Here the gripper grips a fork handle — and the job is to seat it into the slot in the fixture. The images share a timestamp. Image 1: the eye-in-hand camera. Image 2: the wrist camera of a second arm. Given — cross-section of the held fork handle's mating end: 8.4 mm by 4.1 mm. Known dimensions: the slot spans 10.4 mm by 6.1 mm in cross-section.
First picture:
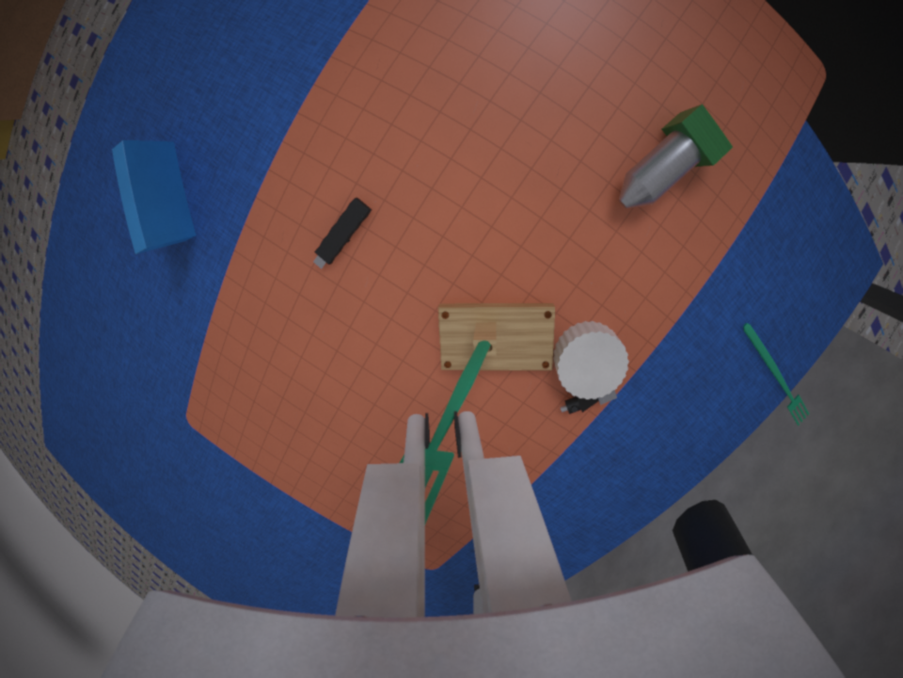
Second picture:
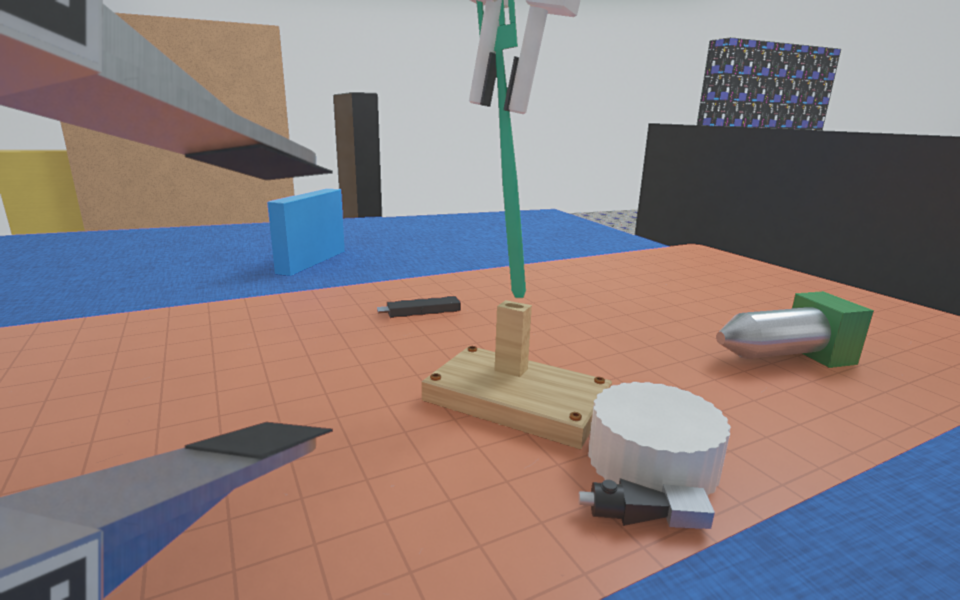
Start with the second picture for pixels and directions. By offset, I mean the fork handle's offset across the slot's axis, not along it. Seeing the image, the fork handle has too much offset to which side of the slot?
The right
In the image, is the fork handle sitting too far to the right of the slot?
Yes
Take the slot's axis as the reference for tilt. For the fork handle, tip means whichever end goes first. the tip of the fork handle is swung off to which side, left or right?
right
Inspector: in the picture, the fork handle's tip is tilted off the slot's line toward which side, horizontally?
Right
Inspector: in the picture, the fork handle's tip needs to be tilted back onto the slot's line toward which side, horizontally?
Left
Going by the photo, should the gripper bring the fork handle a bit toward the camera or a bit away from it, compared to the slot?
A bit toward the camera, 4 mm.
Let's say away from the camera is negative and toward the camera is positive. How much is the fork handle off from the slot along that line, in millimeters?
-4 mm
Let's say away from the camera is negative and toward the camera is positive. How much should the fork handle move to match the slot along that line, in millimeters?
+4 mm
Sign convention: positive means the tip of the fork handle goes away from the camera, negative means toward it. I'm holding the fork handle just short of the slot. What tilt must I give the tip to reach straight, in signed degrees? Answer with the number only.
3.5
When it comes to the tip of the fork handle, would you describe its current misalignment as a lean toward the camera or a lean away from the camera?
Toward
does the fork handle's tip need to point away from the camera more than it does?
yes
